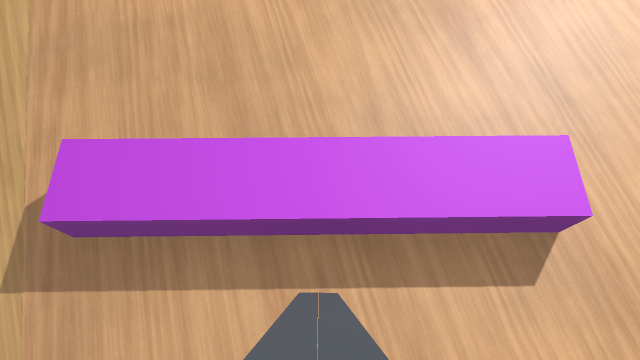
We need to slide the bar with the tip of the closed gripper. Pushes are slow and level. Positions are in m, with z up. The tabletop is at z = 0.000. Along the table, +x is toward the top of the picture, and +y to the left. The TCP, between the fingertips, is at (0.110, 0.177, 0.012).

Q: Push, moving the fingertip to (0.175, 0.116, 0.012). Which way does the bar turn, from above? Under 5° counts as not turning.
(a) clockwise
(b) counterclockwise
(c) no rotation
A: b

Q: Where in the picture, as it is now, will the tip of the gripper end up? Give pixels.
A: (454, 153)
